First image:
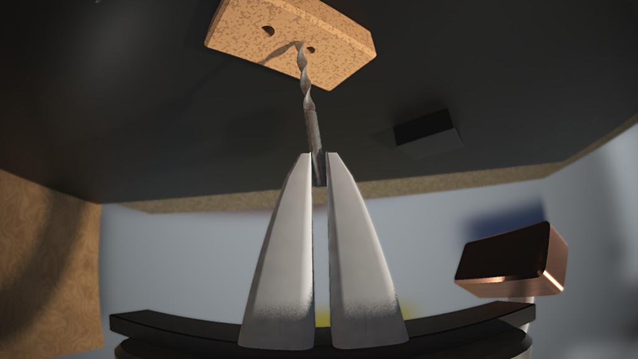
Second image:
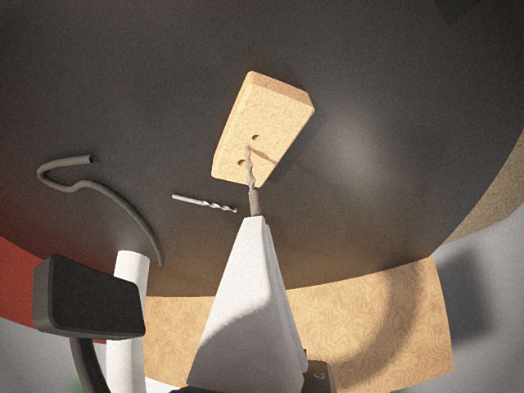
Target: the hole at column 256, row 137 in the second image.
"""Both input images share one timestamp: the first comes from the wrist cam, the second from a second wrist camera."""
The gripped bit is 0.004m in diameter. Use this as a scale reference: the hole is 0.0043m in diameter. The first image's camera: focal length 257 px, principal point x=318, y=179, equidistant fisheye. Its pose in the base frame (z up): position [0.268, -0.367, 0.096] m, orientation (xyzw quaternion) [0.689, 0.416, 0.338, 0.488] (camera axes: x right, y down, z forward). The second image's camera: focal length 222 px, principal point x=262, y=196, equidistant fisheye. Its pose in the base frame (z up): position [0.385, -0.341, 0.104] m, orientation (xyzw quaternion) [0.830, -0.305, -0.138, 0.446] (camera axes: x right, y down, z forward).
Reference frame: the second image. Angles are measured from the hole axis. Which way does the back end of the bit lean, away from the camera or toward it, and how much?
Toward the camera, 7 degrees.

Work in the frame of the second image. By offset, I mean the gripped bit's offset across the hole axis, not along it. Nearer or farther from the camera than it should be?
farther

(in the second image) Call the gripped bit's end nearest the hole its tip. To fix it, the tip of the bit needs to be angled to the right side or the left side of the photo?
It needs to be angled to the right side.
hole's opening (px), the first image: x=310, y=50
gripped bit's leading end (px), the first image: x=299, y=42
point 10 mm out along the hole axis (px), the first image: x=311, y=67
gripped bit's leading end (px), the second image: x=247, y=147
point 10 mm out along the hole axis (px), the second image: x=256, y=151
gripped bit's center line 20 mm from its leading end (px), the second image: x=250, y=173
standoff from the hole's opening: 1.6 mm
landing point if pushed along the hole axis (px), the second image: x=247, y=145
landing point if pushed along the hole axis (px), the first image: x=299, y=40
